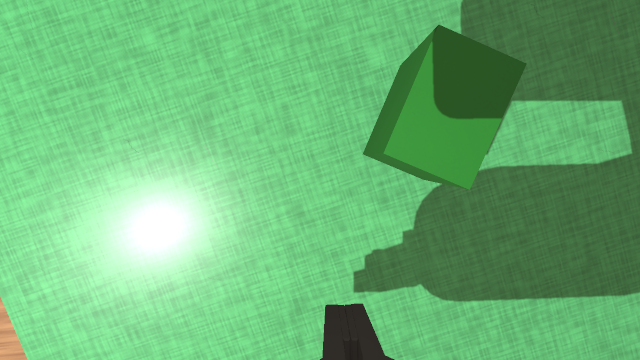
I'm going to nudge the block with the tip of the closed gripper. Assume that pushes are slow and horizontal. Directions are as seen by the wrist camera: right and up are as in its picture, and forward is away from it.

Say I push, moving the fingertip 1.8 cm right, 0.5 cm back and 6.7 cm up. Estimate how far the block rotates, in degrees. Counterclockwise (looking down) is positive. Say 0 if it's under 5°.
-8
